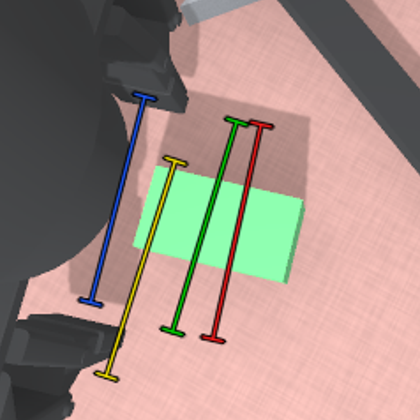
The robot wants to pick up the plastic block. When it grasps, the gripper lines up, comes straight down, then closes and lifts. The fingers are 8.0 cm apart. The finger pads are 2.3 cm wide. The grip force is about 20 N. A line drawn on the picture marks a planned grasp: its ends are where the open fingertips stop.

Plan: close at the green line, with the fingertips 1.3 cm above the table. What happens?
It's held firmly, and lifts cleanly.
